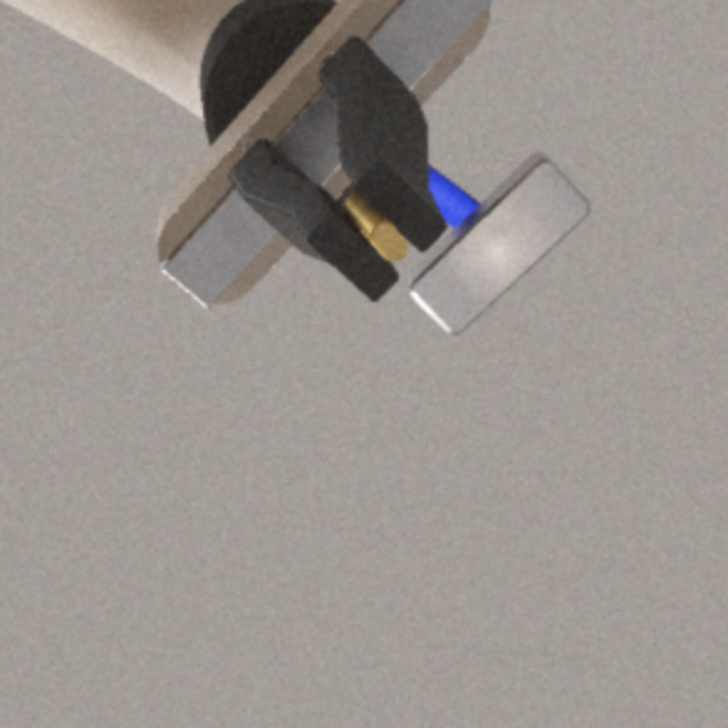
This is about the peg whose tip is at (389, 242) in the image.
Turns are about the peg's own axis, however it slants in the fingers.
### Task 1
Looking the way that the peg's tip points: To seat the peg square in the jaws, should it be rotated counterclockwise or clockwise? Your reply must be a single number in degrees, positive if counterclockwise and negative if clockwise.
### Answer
-5
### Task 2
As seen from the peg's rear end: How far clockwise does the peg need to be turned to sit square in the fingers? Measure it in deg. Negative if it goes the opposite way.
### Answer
+5
